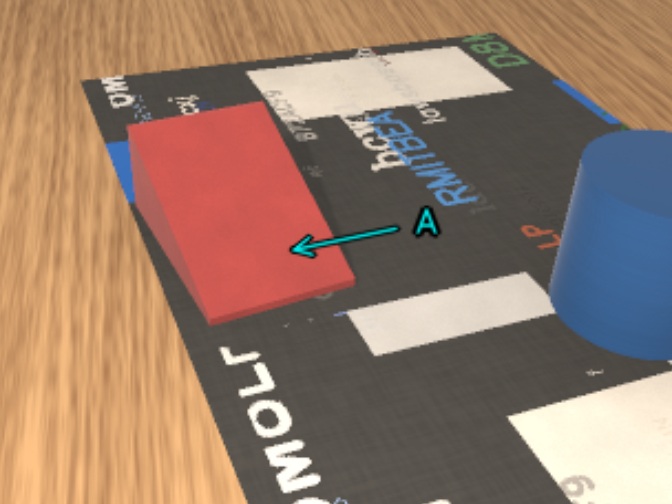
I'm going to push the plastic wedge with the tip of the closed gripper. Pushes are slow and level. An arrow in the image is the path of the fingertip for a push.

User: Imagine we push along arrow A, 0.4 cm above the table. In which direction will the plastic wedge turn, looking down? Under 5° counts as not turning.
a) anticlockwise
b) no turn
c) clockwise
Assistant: c
